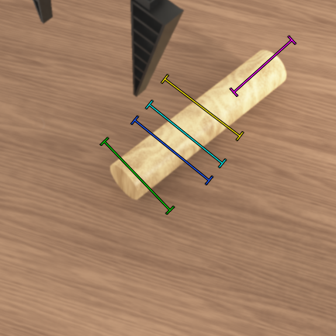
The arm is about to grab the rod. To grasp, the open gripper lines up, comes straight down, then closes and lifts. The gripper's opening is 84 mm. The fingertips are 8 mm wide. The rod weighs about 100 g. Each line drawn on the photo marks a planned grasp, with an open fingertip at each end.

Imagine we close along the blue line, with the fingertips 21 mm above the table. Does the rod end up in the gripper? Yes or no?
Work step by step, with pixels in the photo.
Open fingertips: (134, 120) and (209, 180)
Way in: clear.
The fingers overlap it by 14 mm from their tips.
Width at the pads: 34 mm
Once gripped, the pads press on it about 15° from head-on.
Weight: about 100 g
Center of mass: (201, 121), 41 mm horizontally from the middle of where it's gripped
The pads can hold that.
Answer: Yes
